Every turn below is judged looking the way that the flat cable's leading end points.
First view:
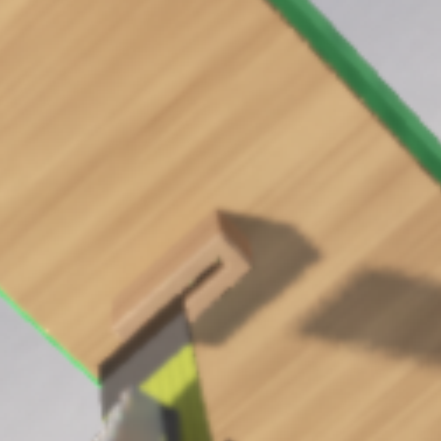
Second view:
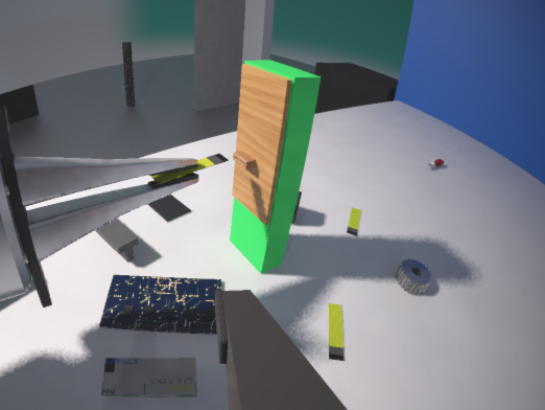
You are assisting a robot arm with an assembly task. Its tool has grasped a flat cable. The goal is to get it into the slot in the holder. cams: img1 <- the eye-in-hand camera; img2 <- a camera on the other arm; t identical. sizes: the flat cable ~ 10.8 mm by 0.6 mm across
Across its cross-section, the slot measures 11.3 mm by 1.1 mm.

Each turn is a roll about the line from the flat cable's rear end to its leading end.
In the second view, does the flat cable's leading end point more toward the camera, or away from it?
Away
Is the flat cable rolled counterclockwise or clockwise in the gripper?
Clockwise
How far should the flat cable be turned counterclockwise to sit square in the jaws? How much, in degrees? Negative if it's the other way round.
14
